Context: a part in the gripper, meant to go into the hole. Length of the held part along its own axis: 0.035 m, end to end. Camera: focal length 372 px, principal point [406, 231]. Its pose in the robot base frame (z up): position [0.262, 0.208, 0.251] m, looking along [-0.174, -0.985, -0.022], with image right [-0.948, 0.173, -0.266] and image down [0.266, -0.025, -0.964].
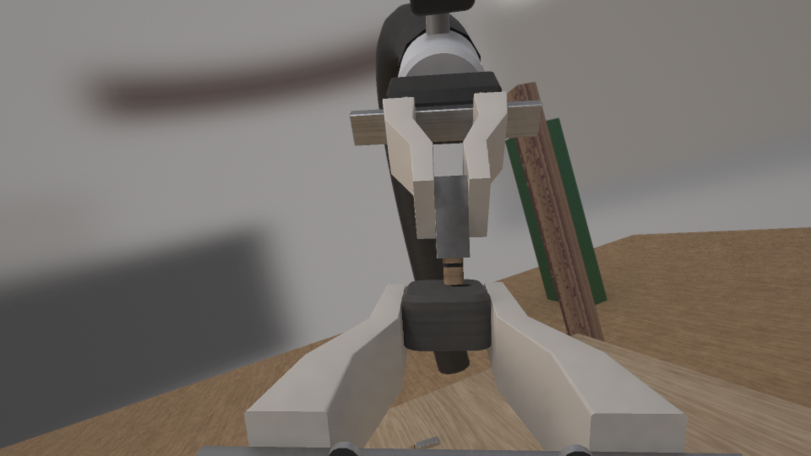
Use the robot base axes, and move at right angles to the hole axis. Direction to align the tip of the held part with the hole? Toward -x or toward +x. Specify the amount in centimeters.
-x, 0.21 cm
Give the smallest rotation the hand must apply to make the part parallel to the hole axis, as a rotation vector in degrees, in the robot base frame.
[0, 0, 0]
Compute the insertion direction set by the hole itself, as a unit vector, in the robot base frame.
[0.22, -0.09, -0.97]
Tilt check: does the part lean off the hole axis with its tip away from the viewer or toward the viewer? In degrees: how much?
Away, 0.3°
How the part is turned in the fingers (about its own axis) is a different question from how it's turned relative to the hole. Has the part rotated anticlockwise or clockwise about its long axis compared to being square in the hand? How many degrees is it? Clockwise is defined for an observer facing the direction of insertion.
0.0°
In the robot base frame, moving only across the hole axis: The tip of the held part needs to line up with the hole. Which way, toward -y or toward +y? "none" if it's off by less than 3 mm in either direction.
none
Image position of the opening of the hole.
[461, 285]
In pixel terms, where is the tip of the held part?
[453, 283]
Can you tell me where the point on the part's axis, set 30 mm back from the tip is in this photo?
[450, 190]
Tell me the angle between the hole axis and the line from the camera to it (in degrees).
77.4°
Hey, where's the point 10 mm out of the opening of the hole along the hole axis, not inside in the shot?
[460, 254]
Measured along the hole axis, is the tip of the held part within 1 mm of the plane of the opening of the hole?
Yes
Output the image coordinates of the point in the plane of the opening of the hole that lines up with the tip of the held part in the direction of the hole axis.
[454, 285]
